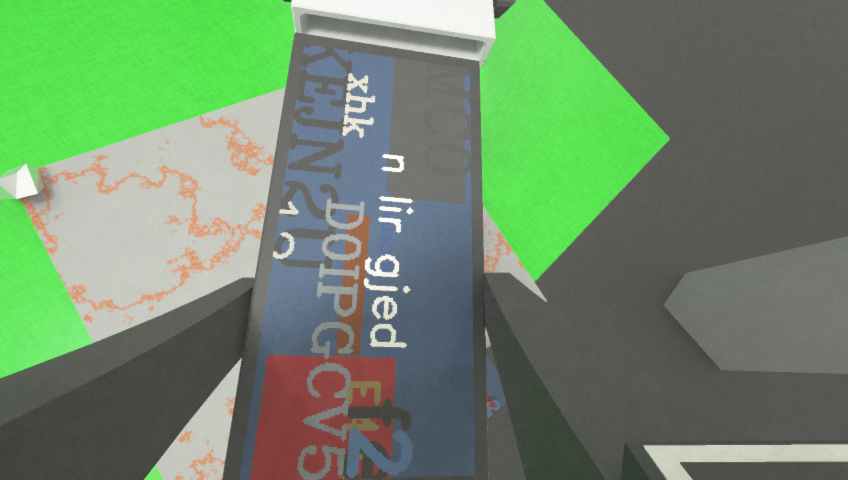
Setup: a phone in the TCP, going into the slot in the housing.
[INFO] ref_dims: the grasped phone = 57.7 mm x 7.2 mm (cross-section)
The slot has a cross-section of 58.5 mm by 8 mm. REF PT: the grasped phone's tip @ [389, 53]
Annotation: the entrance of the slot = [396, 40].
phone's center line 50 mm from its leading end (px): [380, 197]
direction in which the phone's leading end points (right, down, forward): [0.03, -0.96, 0.29]
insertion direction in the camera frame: [-0.01, -0.96, 0.28]
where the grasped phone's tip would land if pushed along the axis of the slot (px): [390, 35]
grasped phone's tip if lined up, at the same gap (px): [396, 57]
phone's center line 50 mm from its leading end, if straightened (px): [387, 198]
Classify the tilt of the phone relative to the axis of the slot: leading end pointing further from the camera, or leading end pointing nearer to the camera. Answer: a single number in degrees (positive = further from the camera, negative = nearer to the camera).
+1
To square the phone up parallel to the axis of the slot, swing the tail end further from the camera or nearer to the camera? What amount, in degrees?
further, 1°
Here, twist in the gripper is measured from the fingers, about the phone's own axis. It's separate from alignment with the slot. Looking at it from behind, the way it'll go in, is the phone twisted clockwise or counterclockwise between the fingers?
clockwise
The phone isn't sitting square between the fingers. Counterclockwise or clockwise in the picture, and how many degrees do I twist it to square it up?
Counterclockwise, 12°
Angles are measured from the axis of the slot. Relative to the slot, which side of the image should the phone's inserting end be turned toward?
Left
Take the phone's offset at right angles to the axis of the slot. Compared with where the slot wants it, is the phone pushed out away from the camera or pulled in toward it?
Pulled in
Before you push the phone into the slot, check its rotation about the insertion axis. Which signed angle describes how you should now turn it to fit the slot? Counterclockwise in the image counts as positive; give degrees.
-2°
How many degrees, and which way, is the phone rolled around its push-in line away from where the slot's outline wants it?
2° counterclockwise.
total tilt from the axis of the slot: 2°
